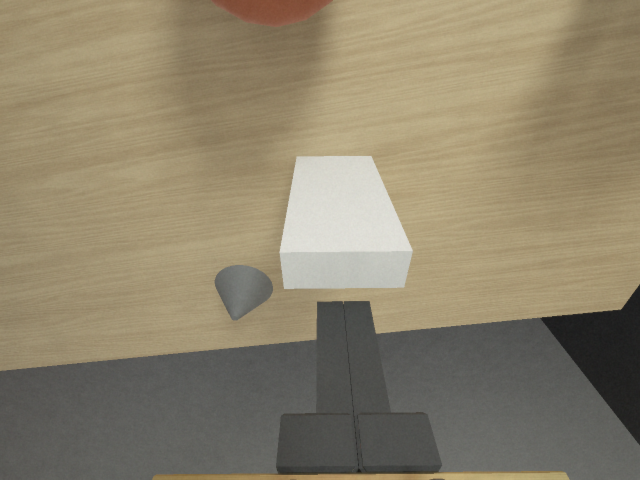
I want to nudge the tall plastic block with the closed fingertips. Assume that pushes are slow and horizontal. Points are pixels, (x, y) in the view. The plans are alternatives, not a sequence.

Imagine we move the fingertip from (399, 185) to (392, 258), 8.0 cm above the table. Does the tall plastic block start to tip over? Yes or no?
Yes

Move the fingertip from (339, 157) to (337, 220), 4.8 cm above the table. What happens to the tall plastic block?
It starts to tip over.
